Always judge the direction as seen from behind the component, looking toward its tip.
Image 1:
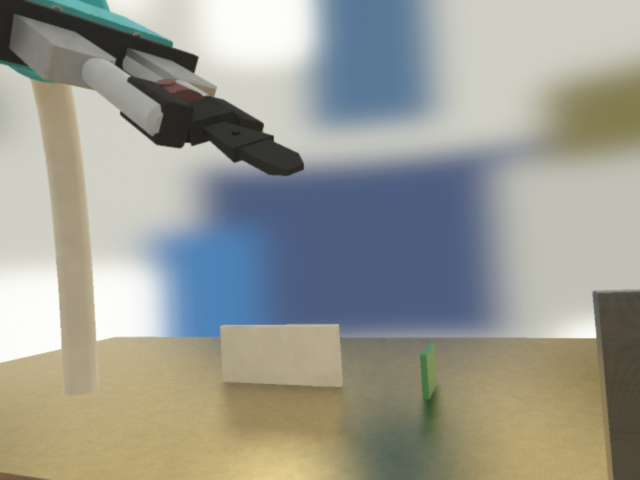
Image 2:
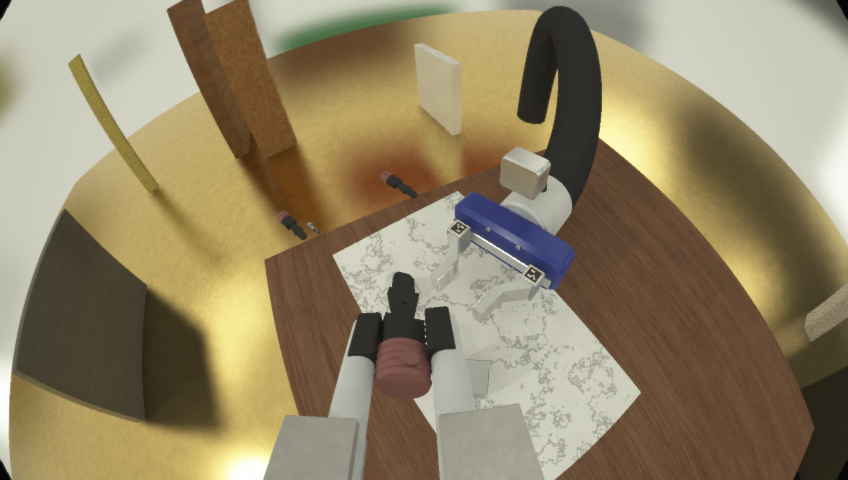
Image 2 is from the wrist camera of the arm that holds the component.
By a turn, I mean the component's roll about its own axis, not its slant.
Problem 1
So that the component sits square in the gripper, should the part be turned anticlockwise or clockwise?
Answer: anticlockwise
